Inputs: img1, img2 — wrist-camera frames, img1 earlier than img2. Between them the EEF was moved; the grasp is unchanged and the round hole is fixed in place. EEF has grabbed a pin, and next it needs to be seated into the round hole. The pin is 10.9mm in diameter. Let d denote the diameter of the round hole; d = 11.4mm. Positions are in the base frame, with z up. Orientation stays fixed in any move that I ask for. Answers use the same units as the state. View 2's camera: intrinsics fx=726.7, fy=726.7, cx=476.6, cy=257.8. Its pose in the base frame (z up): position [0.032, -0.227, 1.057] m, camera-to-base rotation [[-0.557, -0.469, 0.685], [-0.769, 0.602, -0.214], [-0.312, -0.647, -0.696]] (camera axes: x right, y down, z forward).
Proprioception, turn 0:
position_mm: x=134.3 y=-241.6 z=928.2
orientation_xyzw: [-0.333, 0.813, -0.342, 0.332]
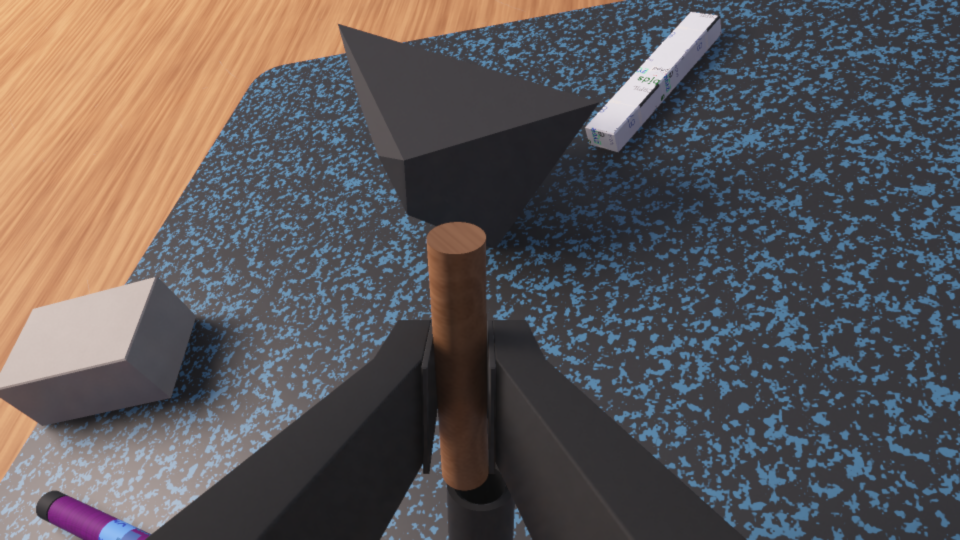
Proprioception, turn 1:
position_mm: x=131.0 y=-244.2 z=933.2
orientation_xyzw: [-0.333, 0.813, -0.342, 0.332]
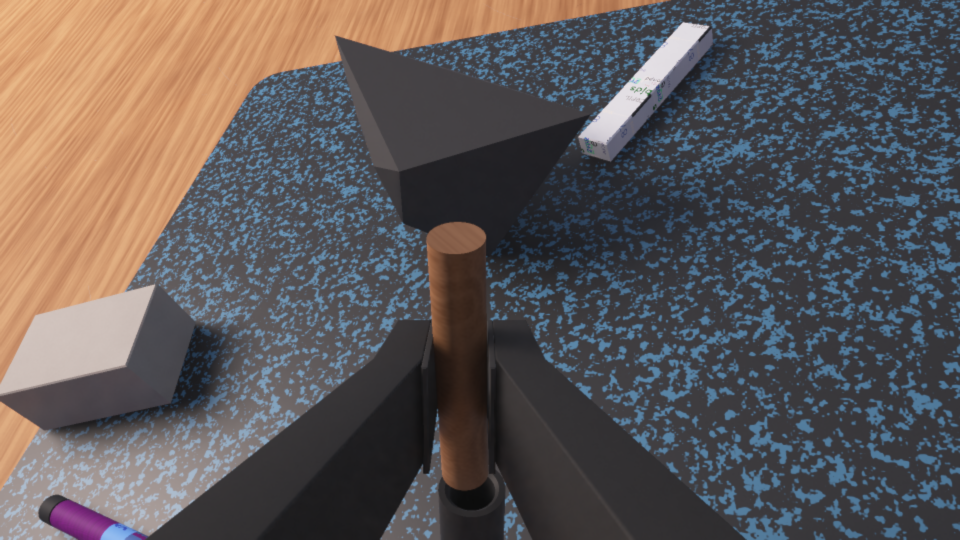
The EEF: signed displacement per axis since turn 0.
x=-3.3 y=-2.6 z=5.0

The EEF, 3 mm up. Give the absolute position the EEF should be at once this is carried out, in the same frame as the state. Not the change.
x=131.0 y=-244.2 z=936.2
